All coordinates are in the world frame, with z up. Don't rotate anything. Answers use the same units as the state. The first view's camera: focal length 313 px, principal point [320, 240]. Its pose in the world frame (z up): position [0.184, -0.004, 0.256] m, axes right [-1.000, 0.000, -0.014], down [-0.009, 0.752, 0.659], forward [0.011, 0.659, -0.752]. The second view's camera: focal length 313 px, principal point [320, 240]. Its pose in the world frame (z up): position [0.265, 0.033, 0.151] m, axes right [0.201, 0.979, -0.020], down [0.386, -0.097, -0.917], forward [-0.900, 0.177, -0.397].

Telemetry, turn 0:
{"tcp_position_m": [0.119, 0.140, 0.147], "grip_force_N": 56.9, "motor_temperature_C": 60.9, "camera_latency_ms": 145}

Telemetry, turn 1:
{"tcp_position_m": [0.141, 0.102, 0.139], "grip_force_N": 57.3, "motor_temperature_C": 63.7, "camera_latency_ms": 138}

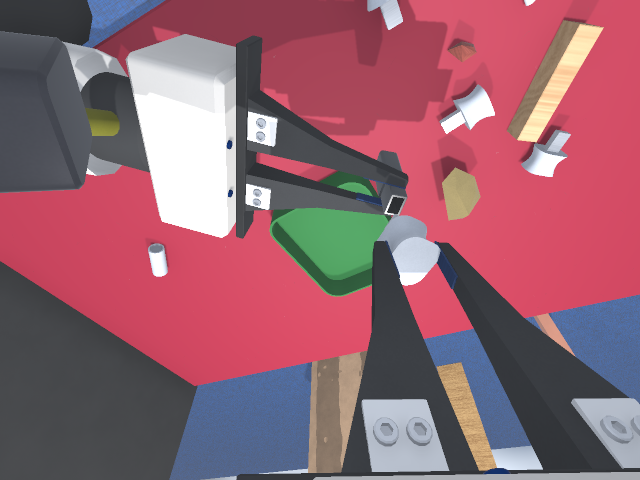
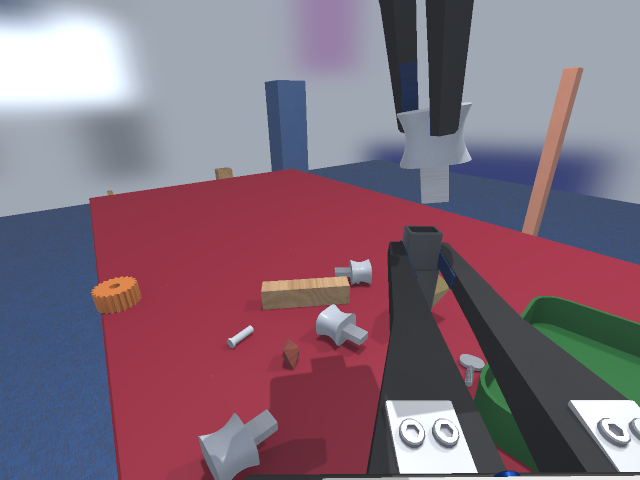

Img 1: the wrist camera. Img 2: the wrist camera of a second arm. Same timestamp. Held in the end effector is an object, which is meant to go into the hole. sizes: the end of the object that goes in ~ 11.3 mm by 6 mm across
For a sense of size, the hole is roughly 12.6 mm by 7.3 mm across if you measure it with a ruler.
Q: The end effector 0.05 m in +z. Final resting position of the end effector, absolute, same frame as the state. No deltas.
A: [0.141, 0.102, 0.189]
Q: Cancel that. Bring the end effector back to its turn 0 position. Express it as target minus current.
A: [-0.022, 0.038, 0.008]
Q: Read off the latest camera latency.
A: 138 ms
